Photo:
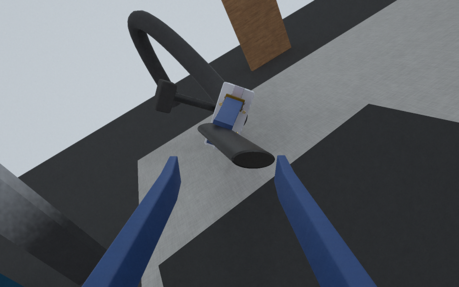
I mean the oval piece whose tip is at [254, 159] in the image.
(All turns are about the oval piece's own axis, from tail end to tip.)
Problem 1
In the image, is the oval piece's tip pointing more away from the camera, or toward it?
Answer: toward

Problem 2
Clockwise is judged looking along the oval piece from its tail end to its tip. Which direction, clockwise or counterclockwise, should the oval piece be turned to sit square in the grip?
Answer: counterclockwise

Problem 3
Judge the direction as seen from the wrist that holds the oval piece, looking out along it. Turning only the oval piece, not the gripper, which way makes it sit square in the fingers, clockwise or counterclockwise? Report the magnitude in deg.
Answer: 8.7° counterclockwise

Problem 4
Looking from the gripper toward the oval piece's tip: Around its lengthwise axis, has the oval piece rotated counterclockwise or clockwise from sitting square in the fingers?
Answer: clockwise

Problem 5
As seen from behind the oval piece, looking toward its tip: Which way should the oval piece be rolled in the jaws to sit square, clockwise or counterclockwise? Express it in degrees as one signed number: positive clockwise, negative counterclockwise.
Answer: -8.7
